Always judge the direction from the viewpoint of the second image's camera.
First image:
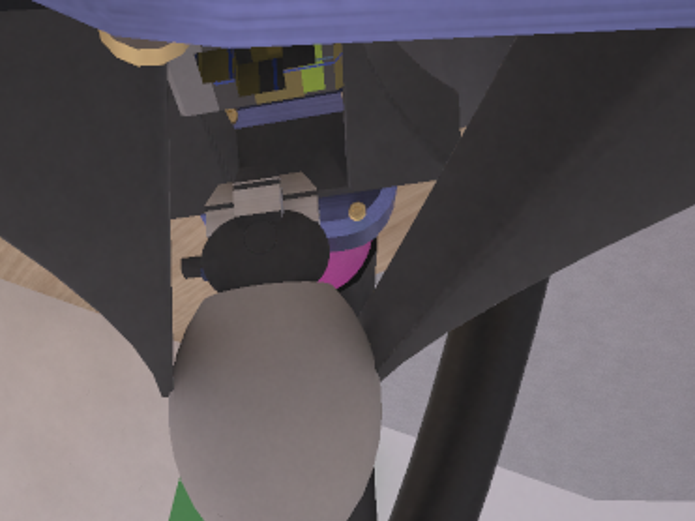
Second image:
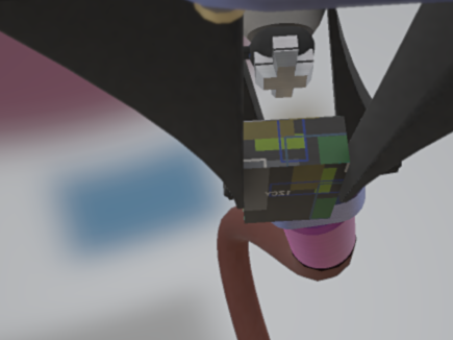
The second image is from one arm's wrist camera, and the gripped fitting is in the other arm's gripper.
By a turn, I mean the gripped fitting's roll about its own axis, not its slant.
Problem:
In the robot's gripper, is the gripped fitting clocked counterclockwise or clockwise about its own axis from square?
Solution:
Clockwise
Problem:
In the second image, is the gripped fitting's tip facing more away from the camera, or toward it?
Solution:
Toward
